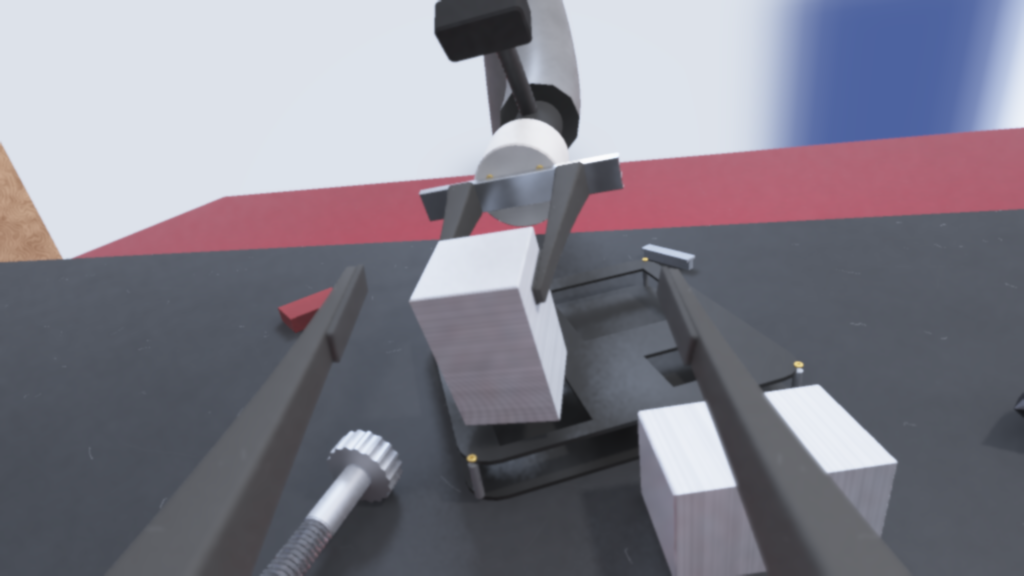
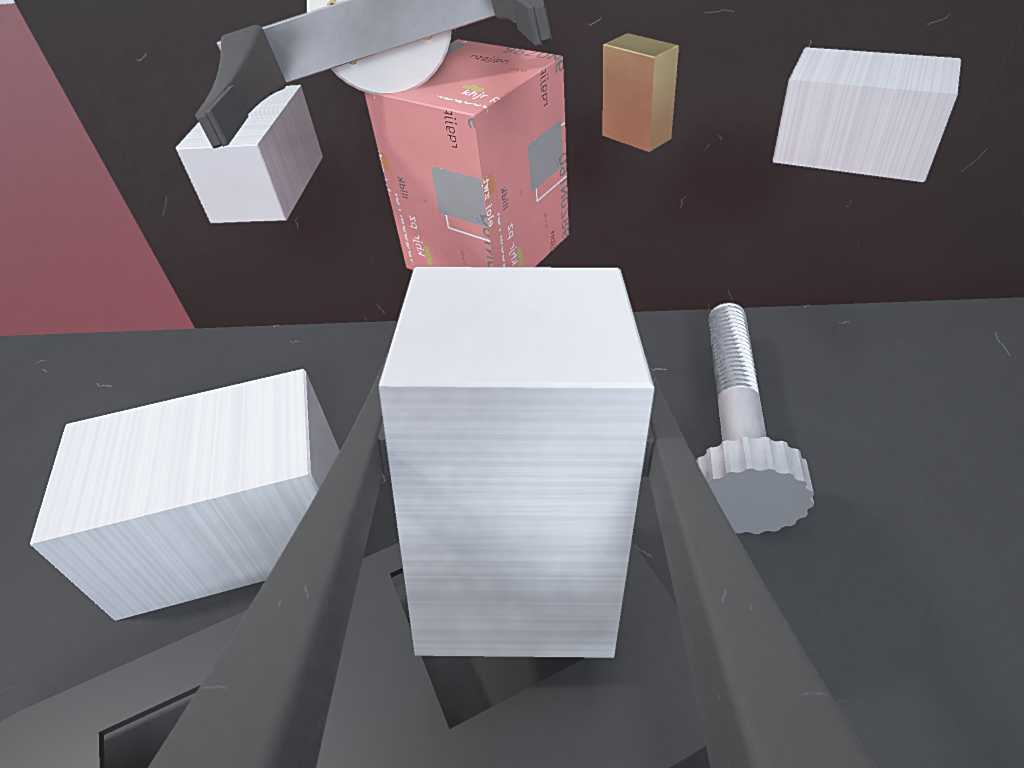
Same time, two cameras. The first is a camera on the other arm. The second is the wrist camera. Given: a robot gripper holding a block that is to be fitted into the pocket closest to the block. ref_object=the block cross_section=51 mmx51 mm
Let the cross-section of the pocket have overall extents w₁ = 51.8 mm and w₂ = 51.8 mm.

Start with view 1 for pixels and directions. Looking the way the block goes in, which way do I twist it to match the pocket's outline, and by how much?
Counterclockwise, 25°
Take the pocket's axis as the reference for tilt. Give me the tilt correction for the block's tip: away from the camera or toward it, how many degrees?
Toward the camera, 9°
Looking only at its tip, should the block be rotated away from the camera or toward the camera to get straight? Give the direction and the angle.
Toward the camera, 9°
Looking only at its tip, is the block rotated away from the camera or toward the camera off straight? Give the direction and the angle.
Away from the camera, 9°
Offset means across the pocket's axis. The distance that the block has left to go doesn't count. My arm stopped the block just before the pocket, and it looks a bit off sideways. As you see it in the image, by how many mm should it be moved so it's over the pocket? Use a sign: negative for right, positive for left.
-6.6 mm
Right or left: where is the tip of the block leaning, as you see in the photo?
right
